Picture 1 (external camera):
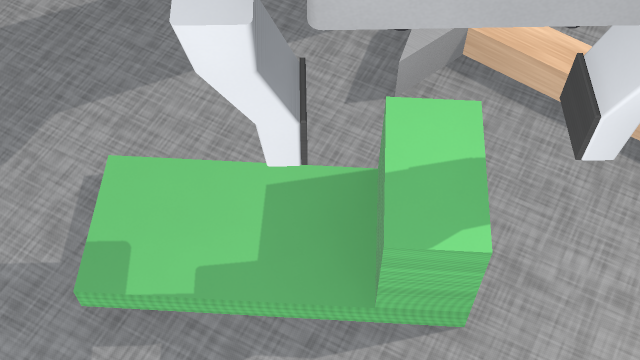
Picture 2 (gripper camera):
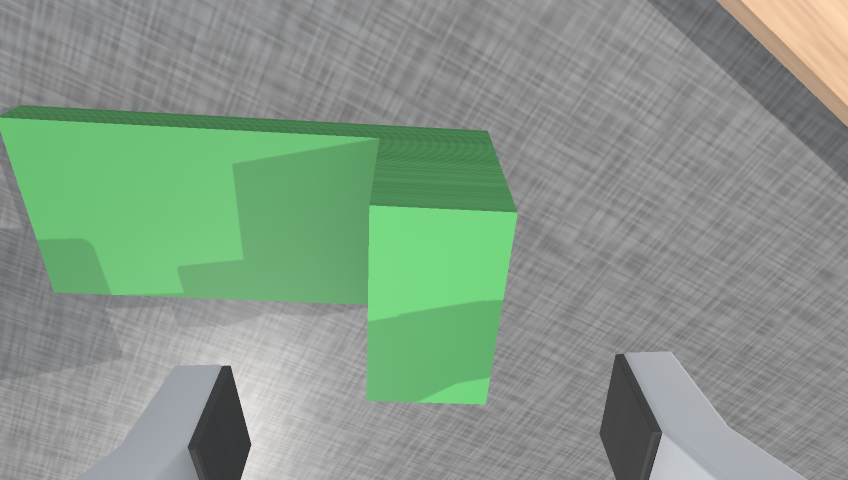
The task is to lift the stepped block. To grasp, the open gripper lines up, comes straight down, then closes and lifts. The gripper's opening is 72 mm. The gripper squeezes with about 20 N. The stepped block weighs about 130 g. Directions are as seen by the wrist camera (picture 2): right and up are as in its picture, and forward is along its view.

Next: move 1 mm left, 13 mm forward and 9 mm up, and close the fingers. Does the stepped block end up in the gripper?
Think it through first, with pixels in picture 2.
Open fingertips: [258, 348] and [584, 338]
Their height above the table: 59 mm
Way in: clear.
Between the pads: nothing. They close 7 mm short of it.
Answer: No.
